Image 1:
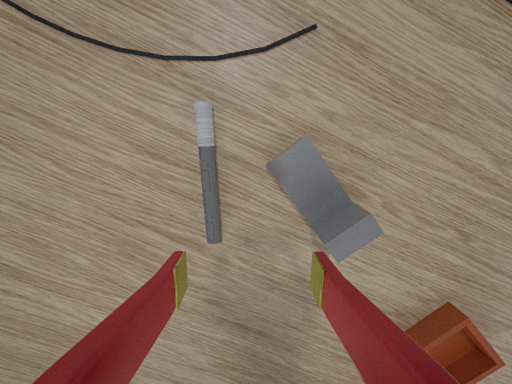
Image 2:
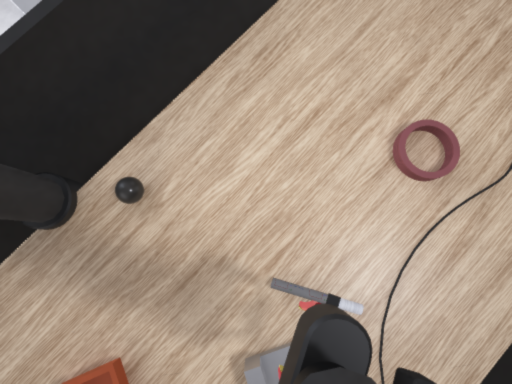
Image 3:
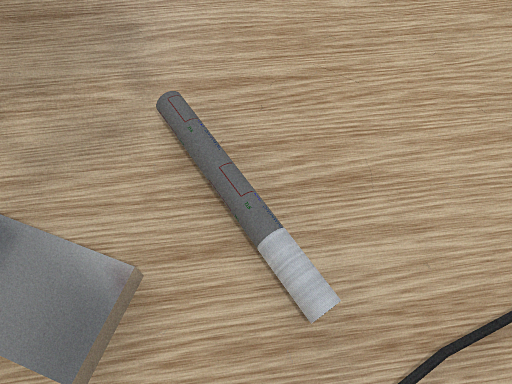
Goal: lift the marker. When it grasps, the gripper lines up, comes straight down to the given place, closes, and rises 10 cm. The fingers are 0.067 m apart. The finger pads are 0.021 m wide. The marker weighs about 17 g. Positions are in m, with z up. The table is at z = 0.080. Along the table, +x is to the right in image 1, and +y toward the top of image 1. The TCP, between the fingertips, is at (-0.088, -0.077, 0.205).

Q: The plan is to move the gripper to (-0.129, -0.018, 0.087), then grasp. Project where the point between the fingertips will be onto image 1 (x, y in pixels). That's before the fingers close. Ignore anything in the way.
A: (208, 148)

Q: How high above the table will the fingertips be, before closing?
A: 0.007 m

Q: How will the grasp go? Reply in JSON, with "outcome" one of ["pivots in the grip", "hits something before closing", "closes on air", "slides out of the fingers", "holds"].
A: {"outcome": "holds"}

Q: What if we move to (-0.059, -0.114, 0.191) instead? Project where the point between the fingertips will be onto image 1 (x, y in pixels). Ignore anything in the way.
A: (295, 307)

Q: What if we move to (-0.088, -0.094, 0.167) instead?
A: (249, 260)

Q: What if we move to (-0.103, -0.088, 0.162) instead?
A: (230, 249)

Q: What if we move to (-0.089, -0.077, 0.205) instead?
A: (248, 269)

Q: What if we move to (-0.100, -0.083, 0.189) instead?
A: (231, 262)

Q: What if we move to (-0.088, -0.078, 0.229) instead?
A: (249, 300)

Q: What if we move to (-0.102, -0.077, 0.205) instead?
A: (224, 269)

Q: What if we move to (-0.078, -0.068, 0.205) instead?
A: (269, 253)
